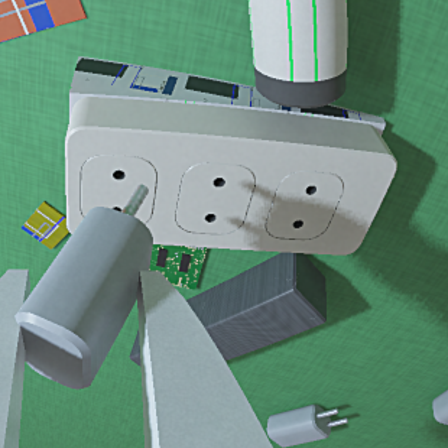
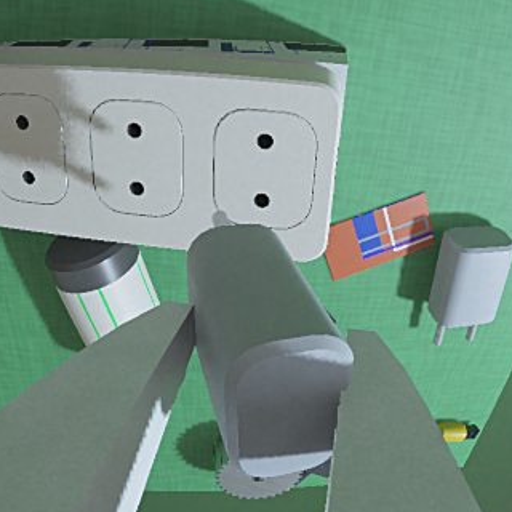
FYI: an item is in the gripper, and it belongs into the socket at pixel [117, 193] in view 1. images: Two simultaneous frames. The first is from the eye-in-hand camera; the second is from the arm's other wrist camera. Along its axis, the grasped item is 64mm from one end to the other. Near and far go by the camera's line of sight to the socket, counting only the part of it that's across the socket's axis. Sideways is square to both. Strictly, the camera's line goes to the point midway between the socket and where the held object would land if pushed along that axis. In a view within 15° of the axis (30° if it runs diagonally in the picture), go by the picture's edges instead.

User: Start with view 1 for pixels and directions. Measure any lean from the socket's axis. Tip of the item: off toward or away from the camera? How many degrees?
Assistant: Toward, 3°
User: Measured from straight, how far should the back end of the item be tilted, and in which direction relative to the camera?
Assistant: 3°, toward the camera
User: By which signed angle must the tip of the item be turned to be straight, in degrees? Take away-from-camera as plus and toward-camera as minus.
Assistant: +3°
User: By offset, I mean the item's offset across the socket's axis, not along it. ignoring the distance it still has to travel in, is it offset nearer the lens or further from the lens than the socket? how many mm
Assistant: nearer the lens, 13.3 mm
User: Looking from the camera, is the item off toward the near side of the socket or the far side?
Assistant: Near side
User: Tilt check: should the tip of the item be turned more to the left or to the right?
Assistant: left
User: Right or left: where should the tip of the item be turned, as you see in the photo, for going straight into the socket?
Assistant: left
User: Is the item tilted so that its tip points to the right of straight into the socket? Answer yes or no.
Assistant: yes
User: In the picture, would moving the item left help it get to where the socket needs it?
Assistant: Yes
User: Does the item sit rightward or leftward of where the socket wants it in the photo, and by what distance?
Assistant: Rightward, 9.1 mm
